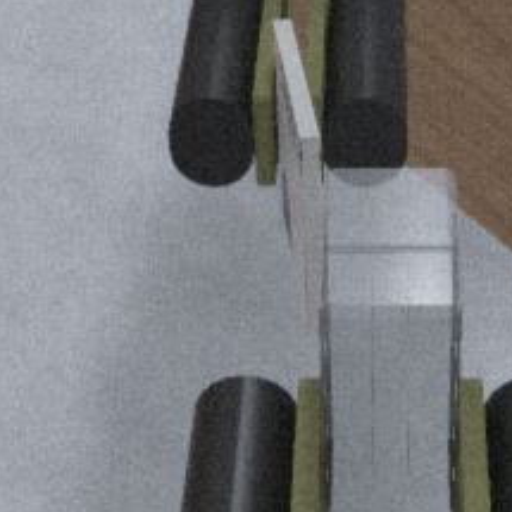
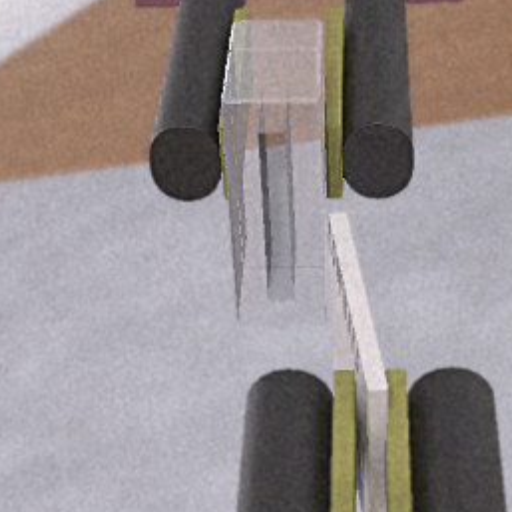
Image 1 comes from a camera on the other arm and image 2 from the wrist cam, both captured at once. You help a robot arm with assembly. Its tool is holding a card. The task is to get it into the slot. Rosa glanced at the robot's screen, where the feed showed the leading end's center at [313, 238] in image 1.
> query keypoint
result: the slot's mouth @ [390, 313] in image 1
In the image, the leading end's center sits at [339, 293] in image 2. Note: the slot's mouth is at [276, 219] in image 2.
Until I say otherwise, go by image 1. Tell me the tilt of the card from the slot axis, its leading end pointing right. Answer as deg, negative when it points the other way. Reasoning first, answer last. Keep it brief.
Leading end at [313, 238]
30 mm back along its center line: [286, 119]
If it were straight, that would be at [321, 104]
The difference has a component of 34.2 px left
At about 8.28 px/mm, that's 34.2 / 8.28 = 4.1 mm
Its tail end leans asin(4.1 / 30) = 8° that way, so its leading end points right
Answer: 8
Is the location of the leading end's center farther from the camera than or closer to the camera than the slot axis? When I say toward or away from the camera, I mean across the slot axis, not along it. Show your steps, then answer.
Image 1: leading end at [313, 238], slot at [390, 313]
Image 2: leading end at [339, 293], slot at [276, 219]
Let g be the gap along the axis, d the offset away from image 1's camera, and s the offset to the right in image 1
s ≈ -8.3 mm
In image 1 it looks 8.1 mm out along the axis: 0.57 g - 0.82 d - 0.03 s = 8.1
In image 2 it looks 8.3 mm out along the axis: 0.52 g + 0.84 d + 0.13 s = 8.3
Solving: g = 15.8 mm, d = 1.4 mm
Answer: farther
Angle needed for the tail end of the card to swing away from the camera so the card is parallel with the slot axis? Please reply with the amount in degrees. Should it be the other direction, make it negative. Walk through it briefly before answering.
Leading end at [313, 238]
30 mm back along its center line: [286, 119]
If it were straight, that would be at [321, 104]
The difference has a component of 14.7 px farther from the camera
At about 7.36 px/mm, that's 14.7 / 7.36 = 2.0 mm
Its tail end leans asin(2.0 / 30) = 4° that way, so its leading end points closer to the camera
Answer: -4
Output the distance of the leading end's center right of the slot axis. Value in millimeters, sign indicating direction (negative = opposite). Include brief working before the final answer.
Leading end at [313, 238], slot at [390, 313]
Gap along the axis ≈ 15.7 mm
Pushed straight in, it lands at [308, 322]
Its miss has a component of 81.8 px left
Scale that way ≈ 9.87 px/mm
Offset = 81.8 / 9.87 = 8.3 mm
Answer: -8.3
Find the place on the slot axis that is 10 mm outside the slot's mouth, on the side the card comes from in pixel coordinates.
[390, 259]
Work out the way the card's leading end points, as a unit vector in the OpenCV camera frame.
[0.14, 0.59, -0.80]
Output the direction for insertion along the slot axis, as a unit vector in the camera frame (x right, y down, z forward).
[0.00, 0.64, -0.77]
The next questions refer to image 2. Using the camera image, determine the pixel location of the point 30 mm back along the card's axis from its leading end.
[375, 459]
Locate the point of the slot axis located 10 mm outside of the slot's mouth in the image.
[273, 261]
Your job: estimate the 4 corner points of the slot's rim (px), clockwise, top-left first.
[257, 132], [285, 132], [293, 300], [268, 300]
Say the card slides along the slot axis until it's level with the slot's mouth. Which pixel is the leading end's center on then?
[340, 225]
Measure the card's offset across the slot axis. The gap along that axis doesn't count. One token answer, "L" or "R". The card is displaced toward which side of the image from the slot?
R
